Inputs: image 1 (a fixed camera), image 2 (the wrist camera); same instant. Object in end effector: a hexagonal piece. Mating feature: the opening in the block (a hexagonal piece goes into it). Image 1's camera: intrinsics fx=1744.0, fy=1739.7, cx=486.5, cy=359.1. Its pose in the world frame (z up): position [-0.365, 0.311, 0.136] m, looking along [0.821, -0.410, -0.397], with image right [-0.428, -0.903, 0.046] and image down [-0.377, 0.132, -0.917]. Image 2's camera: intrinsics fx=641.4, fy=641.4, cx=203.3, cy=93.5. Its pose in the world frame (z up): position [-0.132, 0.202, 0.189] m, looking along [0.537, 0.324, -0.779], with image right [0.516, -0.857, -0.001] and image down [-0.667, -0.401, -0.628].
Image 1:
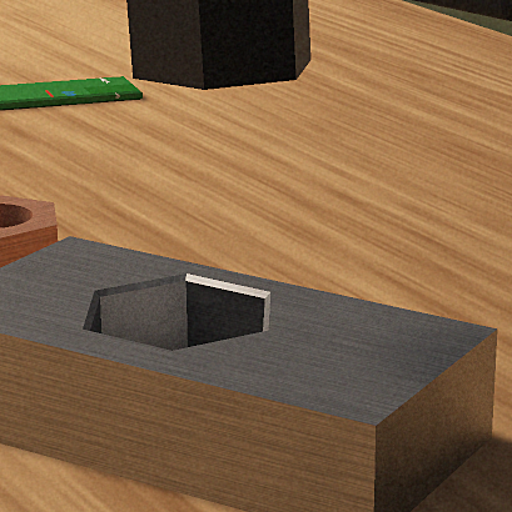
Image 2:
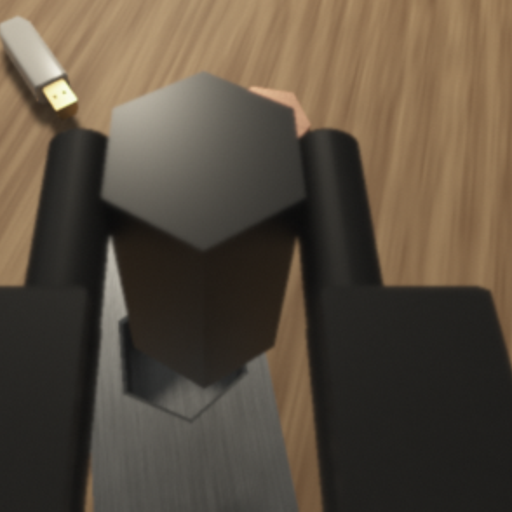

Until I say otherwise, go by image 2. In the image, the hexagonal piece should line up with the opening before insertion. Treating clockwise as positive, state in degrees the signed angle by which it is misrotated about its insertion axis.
+9°
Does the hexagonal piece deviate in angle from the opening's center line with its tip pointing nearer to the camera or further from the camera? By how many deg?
Nearer, 3°
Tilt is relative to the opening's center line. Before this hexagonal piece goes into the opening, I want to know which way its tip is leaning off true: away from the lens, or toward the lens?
Toward the lens
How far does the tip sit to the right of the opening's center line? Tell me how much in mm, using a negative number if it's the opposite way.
5.5
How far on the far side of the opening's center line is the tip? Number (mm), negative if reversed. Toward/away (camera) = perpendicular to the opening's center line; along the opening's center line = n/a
-6.2
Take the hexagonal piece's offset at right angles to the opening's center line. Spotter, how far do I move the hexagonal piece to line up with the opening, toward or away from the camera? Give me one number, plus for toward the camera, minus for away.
-6.2 mm
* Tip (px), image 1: [223, 69]
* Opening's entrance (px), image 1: [179, 310]
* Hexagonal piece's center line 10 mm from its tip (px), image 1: [220, 8]
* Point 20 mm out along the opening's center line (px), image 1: [176, 200]
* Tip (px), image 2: [204, 307]
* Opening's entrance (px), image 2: [181, 346]
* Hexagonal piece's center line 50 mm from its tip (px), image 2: [203, 155]
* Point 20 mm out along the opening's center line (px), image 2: [179, 318]
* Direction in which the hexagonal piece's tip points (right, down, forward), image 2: [0.00, 0.67, 0.74]
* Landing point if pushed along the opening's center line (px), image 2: [204, 370]
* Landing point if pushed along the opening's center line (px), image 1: [227, 308]
